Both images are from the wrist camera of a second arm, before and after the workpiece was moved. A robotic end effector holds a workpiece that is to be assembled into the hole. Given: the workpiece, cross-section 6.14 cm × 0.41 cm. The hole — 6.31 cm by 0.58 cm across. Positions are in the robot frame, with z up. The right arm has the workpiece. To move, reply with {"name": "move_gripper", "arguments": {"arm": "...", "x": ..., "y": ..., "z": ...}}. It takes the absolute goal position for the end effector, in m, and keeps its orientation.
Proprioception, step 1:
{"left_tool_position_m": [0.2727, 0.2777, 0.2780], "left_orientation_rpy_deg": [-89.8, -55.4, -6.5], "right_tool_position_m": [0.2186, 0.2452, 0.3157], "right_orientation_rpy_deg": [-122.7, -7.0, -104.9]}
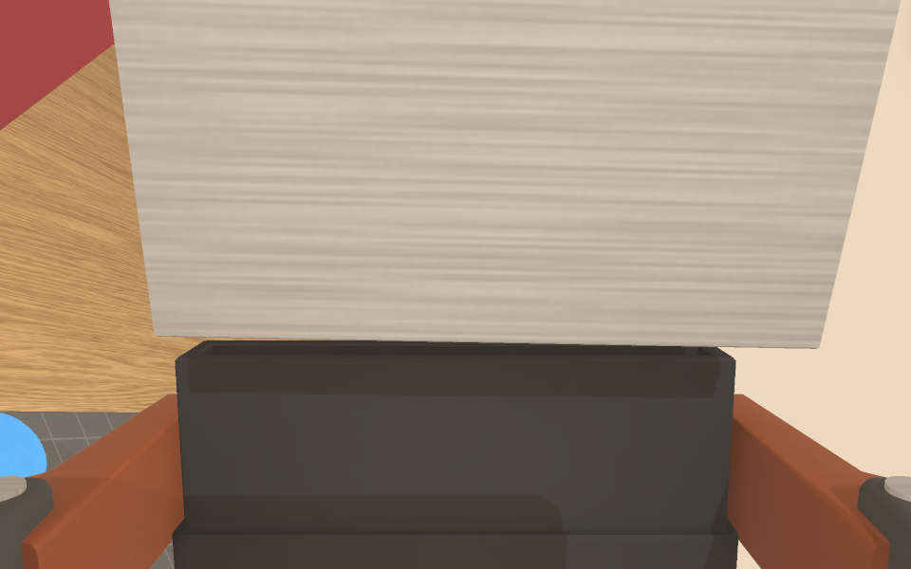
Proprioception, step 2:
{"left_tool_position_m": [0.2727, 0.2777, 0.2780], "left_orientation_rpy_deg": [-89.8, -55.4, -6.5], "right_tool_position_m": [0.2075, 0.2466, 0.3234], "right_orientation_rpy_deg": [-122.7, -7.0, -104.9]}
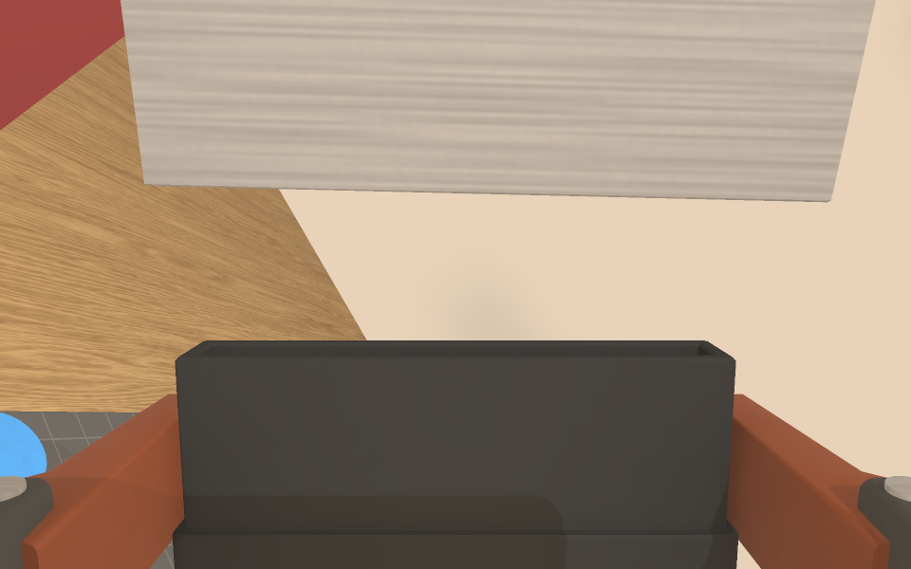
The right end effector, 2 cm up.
{"name": "move_gripper", "arguments": {"arm": "right", "x": 0.2075, "y": 0.2466, "z": 0.3434}}

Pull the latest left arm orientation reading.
[-89.8, -55.4, -6.5]

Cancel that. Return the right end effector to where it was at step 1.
{"name": "move_gripper", "arguments": {"arm": "right", "x": 0.2186, "y": 0.2452, "z": 0.3157}}
